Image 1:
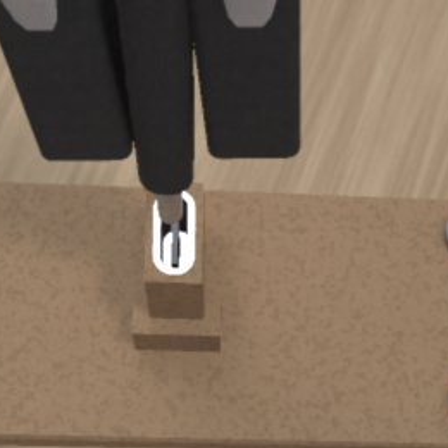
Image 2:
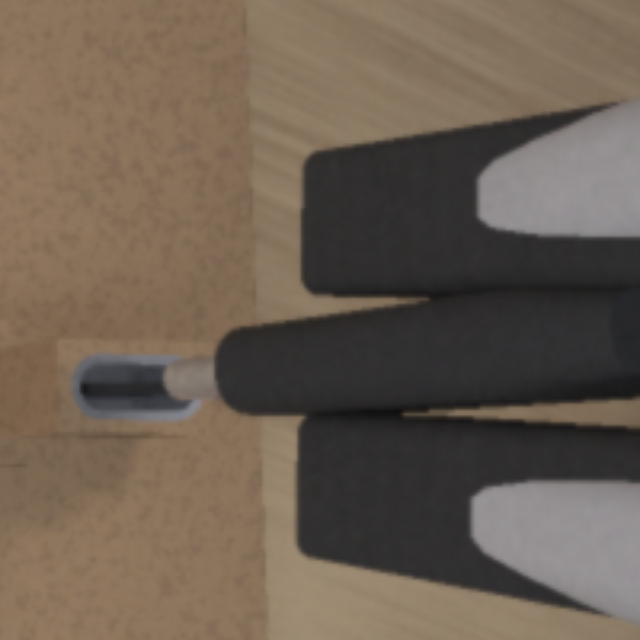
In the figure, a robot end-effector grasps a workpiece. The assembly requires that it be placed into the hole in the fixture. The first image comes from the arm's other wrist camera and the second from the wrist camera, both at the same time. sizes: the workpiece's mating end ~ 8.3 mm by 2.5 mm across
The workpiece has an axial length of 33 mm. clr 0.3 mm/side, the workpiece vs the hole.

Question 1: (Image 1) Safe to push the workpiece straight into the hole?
Yes. It's lined up and straight, so push it straight in.
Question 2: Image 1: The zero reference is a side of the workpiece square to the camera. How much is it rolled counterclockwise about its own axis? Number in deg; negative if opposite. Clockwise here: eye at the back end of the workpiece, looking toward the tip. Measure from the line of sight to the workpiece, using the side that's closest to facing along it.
-4.7
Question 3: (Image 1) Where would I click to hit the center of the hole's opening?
x=174, y=231
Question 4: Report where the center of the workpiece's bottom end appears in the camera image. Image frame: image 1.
x=170, y=188
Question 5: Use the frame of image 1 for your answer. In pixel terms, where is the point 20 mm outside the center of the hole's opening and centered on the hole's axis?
x=163, y=100
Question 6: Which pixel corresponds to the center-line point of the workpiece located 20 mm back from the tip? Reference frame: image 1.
x=158, y=31
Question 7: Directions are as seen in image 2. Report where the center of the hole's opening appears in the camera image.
x=138, y=387
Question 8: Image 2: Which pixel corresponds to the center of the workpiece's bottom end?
x=218, y=380
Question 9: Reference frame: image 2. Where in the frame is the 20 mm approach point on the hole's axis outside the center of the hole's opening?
x=353, y=367
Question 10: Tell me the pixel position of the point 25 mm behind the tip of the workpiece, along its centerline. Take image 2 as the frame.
x=550, y=346
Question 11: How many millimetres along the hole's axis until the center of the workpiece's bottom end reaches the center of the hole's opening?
8.0 mm
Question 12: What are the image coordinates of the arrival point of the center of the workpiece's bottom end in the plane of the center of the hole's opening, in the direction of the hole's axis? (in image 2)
x=141, y=387
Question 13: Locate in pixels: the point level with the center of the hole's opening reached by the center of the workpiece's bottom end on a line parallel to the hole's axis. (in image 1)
x=174, y=233
